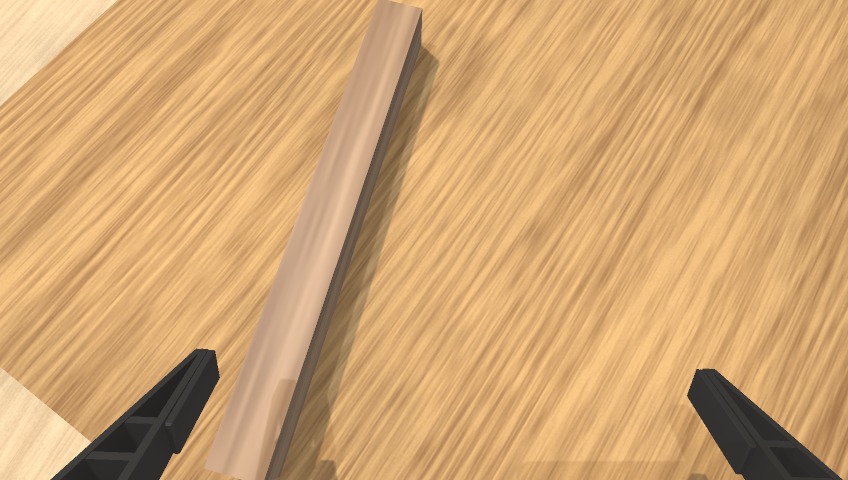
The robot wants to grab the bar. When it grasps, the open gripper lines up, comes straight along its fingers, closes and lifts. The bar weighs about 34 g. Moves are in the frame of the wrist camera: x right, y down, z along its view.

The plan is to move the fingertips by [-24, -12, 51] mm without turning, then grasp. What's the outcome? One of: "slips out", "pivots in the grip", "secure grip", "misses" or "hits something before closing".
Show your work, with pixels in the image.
Open fingertips: [208, 288] and [537, 301]
Their height above the table: 8 mm
Way in: clear.
The fingers overlap it by 21 mm from their tips.
Width at the pads: 17 mm
Once gripped, the pads press on it head-on.
Weight: about 34 g
Center of mass: [334, 214]
The pads can hold that.
Answer: secure grip
